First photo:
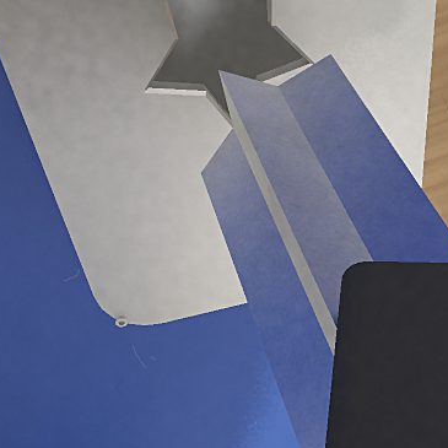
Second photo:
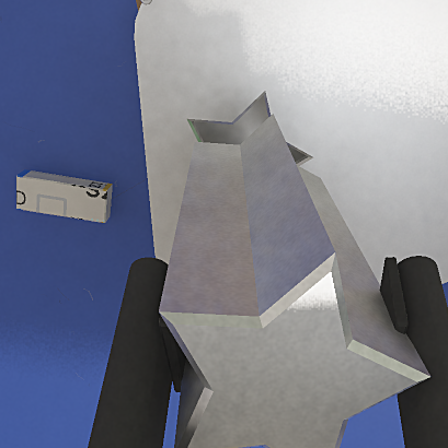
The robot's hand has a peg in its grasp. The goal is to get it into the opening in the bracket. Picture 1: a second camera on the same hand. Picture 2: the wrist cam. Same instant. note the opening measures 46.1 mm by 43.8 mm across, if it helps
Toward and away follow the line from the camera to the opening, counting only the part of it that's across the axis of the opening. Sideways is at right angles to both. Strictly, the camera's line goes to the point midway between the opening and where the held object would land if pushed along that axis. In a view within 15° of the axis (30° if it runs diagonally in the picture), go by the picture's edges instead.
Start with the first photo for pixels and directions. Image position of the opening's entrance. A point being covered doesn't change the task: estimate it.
[229, 49]

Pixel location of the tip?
[280, 131]

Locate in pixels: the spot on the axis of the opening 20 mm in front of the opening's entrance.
[247, 81]

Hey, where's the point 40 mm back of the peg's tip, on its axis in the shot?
[332, 233]

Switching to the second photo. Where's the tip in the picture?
[252, 179]

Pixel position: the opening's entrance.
[244, 158]

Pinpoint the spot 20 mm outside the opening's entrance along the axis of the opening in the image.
[244, 171]

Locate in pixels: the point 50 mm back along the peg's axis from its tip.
[261, 233]

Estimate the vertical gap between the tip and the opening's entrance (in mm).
40.6 mm

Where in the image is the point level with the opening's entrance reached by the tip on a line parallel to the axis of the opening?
[253, 152]

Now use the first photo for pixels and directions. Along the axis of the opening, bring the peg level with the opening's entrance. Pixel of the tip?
[239, 59]

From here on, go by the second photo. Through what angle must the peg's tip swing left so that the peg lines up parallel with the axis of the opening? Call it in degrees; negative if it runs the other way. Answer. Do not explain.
-3

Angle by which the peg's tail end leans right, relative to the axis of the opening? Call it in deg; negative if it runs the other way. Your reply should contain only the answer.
3

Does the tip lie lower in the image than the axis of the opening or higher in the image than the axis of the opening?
Higher

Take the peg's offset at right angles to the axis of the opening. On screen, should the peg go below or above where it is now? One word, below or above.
below

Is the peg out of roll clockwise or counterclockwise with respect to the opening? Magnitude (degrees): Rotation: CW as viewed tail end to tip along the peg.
0 degrees

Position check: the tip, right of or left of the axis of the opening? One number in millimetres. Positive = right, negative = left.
3.1

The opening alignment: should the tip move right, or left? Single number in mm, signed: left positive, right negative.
3.1

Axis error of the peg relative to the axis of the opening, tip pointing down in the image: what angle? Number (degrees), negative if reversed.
-1

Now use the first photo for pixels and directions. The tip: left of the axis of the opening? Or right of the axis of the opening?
Right

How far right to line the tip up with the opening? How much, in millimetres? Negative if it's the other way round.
-1.1

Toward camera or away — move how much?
3.8 mm toward the camera.

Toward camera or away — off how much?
3.8 mm away from the camera.
